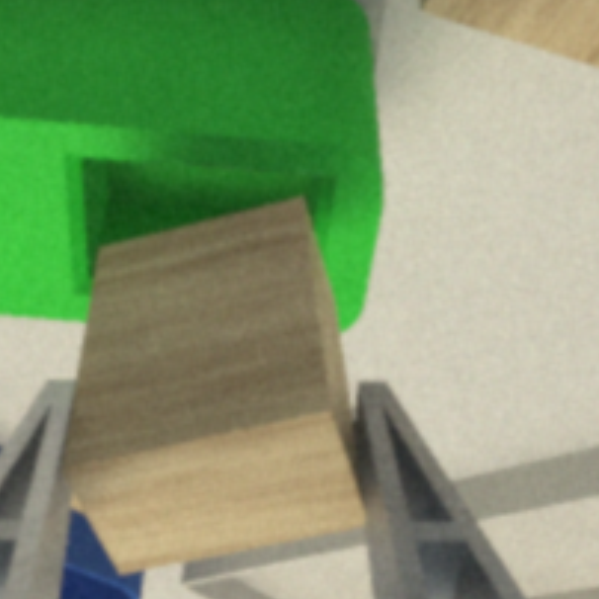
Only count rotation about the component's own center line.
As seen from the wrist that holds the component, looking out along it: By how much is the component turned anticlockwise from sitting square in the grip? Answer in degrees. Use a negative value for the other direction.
17
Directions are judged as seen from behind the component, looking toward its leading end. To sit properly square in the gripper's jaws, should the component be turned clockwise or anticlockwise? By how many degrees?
17° clockwise
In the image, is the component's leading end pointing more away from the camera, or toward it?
Away
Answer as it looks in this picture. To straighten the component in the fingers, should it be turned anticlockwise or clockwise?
Clockwise
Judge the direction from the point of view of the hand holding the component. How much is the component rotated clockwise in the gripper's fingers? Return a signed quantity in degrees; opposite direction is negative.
-17
